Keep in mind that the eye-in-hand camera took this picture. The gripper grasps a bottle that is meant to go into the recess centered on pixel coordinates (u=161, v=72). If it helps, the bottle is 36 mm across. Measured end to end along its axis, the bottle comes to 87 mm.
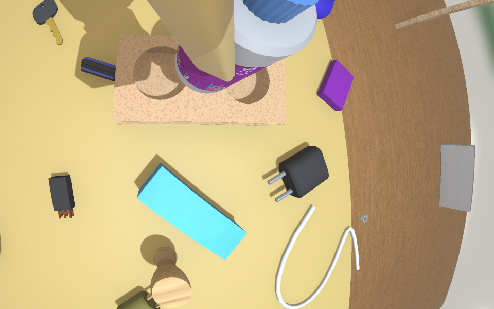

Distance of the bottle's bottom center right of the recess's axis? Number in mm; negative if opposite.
24
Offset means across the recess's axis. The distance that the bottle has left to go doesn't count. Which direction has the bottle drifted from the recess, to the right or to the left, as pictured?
It has drifted to the right.
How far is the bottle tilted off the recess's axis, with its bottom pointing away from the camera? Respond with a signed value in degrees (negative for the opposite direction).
3
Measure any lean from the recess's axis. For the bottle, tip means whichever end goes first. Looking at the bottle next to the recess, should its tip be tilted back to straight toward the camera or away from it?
Its tip should be tilted back toward the camera.
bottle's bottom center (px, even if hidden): (206, 62)
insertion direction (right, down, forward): [-0.39, -0.05, 0.92]
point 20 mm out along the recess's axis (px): (162, 63)
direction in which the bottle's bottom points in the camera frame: [-0.39, -0.10, 0.92]
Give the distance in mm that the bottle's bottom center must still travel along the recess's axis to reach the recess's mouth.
Hard to tell at this size: roughly 31 to 49 mm. A closer look would help.
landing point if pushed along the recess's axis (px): (193, 80)
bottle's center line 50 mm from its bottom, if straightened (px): (237, 22)
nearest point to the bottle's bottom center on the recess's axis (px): (164, 51)
